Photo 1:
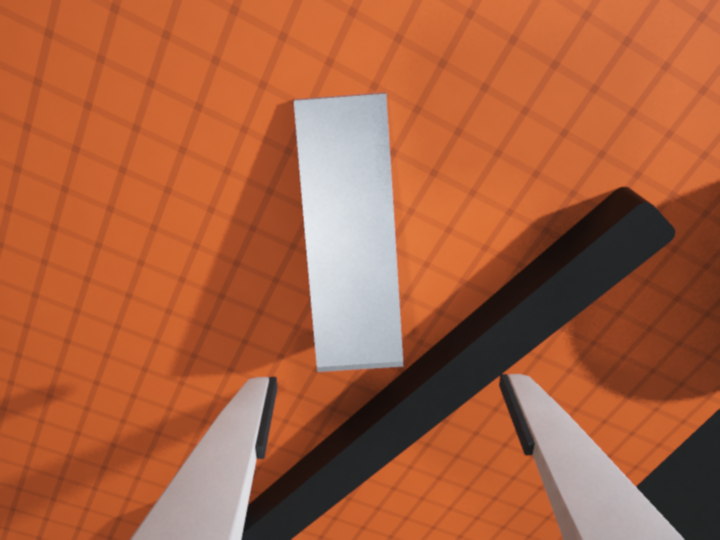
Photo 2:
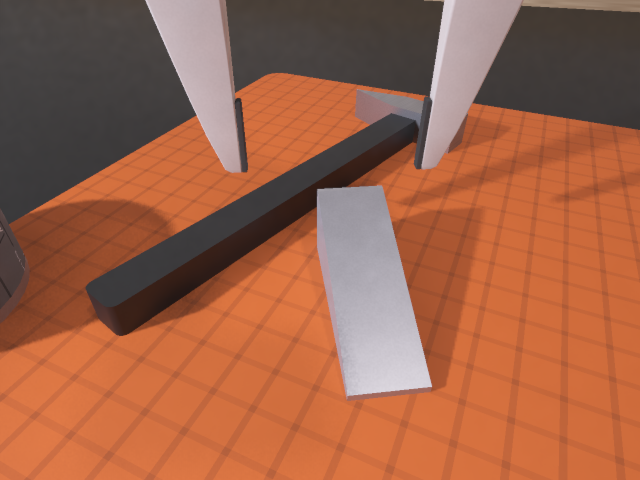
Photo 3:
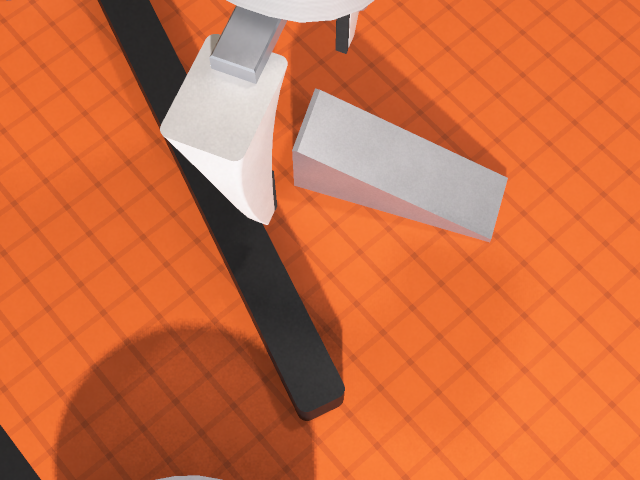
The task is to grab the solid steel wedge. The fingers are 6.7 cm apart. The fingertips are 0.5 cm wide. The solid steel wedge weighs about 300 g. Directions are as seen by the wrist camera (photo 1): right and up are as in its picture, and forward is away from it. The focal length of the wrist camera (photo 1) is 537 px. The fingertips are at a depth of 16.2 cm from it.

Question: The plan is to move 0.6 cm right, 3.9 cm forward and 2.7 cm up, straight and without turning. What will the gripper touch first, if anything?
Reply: The hammer

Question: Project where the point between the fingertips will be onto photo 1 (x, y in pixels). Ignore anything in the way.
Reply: [397, 286]

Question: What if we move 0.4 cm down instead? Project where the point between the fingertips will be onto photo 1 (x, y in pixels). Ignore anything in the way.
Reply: [388, 393]

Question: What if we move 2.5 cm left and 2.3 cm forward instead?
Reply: [312, 366]

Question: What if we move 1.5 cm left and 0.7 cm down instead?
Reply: [339, 404]
